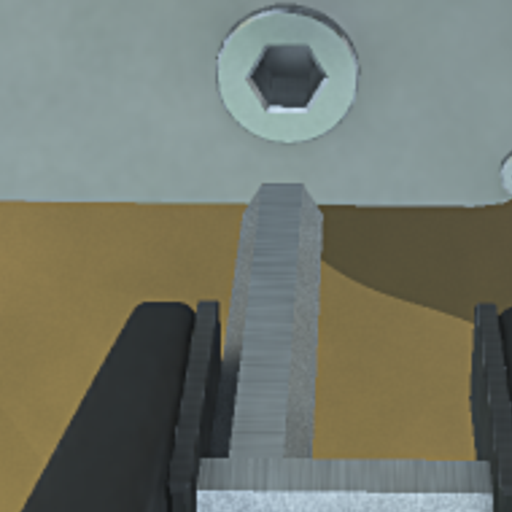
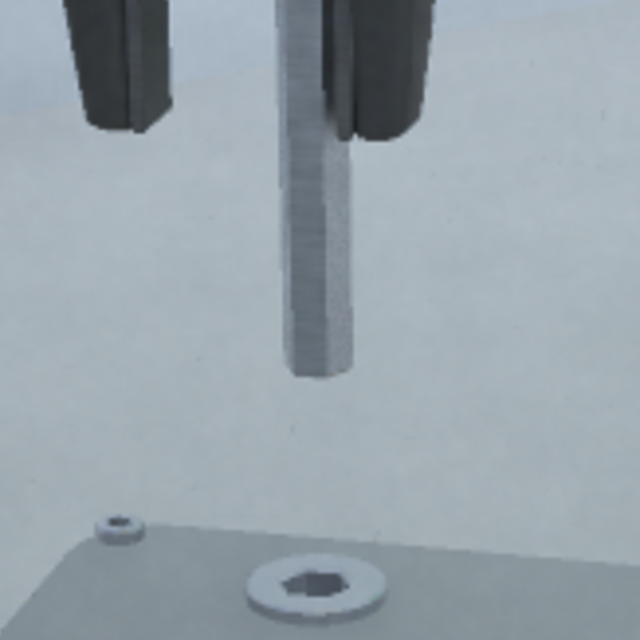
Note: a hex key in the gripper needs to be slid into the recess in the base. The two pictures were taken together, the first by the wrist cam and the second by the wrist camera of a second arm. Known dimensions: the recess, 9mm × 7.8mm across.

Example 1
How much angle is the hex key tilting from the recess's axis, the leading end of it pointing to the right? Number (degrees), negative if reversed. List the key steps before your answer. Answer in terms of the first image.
Leading end at x=283, y=212
50 mm back along its center line: x=257, y=491
If it were straight, that would be at x=257, y=491
The difference has a component of 0.0 px to the right
At about 12.41 px/mm, that's 0.0 / 12.41 = 0.0 mm
Its rear end leans asin(0.0 / 50) = 0° that way
So: 0

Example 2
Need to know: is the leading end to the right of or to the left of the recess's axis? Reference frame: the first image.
right

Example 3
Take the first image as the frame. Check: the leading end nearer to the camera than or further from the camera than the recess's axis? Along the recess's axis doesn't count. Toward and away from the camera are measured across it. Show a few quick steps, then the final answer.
The first image: leading end at x=283, y=212, recess at x=287, y=79
The second image: leading end at x=318, y=368, recess at x=316, y=581
Let g be the gap along the axis, d the offset away from the first image's camera, and s the offset to the right in the first image
s ≈ 1.0 mm
In the first image it looks 14.2 mm out along the axis: 0.37 g + 0.93 d - 0.01 s = 14.2
In the second image it looks 25.8 mm out along the axis: 0.91 g + 0.38 d + 0.15 s = 25.8
Solving: g = 26.2 mm, d = 4.9 mm
So: further

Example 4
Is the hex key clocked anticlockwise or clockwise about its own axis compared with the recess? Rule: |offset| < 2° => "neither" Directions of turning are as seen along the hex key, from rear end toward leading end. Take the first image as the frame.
neither
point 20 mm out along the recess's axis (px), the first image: x=280, y=147
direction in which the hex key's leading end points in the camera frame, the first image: [0.00, -0.51, 0.86]
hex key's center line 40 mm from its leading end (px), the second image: x=312, y=42
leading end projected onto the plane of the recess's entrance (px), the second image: x=322, y=565
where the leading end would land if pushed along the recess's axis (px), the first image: x=291, y=116

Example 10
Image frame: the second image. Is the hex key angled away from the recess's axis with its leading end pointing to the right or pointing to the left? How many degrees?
0°
